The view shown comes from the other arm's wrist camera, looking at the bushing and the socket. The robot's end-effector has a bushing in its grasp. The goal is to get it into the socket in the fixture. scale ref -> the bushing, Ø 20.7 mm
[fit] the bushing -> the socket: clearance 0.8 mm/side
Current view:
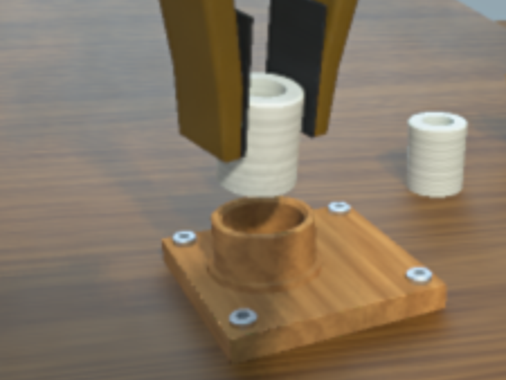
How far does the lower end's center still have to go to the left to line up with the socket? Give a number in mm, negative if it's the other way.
-1.3
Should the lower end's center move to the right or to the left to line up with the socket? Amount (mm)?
1.3 mm right
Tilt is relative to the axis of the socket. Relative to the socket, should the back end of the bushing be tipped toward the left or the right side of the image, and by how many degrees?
Toward the left side, 6 degrees
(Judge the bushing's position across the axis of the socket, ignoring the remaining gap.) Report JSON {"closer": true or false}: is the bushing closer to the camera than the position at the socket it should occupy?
{"closer": true}
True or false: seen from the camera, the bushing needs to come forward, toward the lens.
False
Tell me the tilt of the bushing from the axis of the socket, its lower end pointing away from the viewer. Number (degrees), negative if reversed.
6
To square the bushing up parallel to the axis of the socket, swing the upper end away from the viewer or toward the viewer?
Away
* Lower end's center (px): (256, 177)
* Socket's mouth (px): (263, 214)
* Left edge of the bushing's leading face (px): (216, 175)
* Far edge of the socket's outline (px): (262, 198)
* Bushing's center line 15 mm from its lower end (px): (259, 124)
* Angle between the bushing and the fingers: 0 degrees
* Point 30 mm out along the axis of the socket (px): (258, 106)
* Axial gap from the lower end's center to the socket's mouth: 12.1 mm
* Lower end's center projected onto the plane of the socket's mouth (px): (258, 220)
